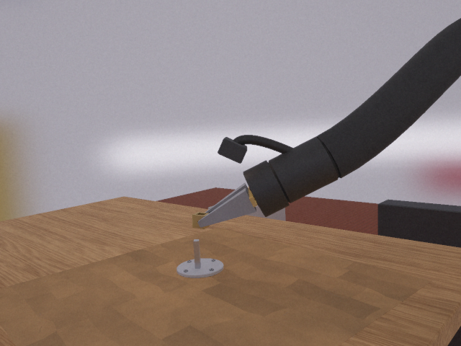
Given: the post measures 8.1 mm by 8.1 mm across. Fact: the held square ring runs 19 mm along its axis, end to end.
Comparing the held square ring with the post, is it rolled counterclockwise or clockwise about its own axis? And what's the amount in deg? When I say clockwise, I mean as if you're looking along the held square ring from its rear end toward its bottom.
Hard to tell from this view: somewhere between 47 degrees clockwise and 12 degrees clockwise. I'd look again from closer, or from another side.

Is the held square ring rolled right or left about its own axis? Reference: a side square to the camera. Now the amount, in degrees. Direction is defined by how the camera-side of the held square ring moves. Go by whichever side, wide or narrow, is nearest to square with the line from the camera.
Can't tell exactly from this view: probably between 57 degrees left and 22 degrees left. A closer look or another angle would help.

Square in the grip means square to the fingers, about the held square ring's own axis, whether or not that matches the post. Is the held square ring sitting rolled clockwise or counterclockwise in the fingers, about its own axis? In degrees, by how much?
Unclear from this view: somewhere between 51 degrees clockwise and 16 degrees clockwise. I'd look again from closer, or from another side.

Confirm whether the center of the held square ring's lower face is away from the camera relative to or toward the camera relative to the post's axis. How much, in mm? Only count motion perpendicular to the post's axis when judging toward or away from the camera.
Hard to tell from this view: probably between 18.0 mm toward and 3.0 mm away. I'd look again from closer, or from another side.

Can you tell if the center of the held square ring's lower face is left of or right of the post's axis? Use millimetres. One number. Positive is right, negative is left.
8.6

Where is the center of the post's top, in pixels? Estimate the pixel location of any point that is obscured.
(196, 239)

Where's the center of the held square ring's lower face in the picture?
(201, 226)

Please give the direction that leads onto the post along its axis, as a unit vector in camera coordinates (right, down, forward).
[0.06, 0.99, 0.13]

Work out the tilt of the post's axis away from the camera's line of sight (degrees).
74 degrees

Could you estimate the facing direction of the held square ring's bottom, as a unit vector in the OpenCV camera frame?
[-0.02, 0.99, 0.13]

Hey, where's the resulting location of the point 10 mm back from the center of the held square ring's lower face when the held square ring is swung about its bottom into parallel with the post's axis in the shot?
(200, 220)

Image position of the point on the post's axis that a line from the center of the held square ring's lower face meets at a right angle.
(195, 227)

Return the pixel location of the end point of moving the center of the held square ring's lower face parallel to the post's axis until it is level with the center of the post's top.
(202, 239)
